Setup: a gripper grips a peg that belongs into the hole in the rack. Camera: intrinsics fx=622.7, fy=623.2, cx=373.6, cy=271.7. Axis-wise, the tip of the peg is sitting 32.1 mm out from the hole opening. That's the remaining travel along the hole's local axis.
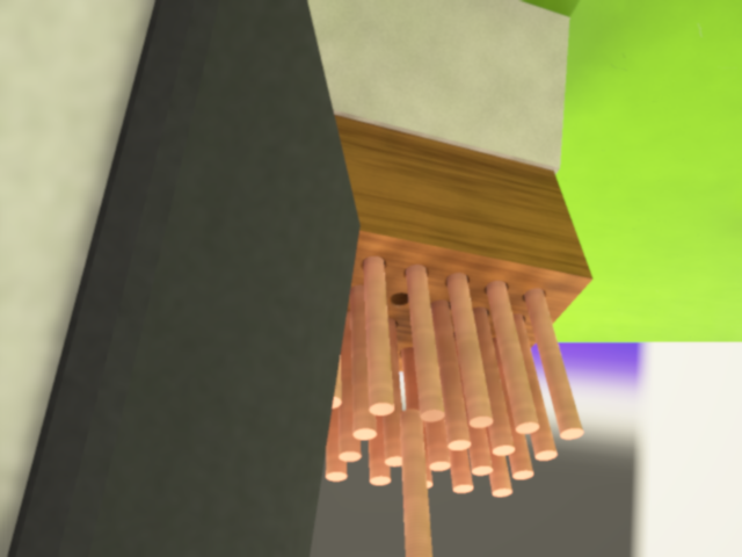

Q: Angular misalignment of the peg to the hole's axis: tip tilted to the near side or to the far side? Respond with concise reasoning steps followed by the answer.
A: If it were straight, the peg would be seen about 62° from end-on
It's seen about 56° from end-on
Its rear end leans 62 - 56 = 6° to the near side, so its tip points to the far side
=> far side
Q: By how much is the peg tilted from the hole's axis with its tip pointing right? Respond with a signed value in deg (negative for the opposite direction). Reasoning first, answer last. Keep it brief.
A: Tip at (410, 415)
20 mm back along its center line: (415, 503)
If it were straight, that would be at (419, 507)
The difference has a component of 2.8 px left
At about 5.11 px/mm, that's 2.8 / 5.11 = 0.5 mm
Its rear end leans asin(0.5 / 20) = 1° that way, so its tip points right
=> 1
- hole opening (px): (400, 300)
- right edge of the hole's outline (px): (410, 299)
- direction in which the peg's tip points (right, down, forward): [-0.01, -0.69, 0.73]
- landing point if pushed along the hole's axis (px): (400, 300)
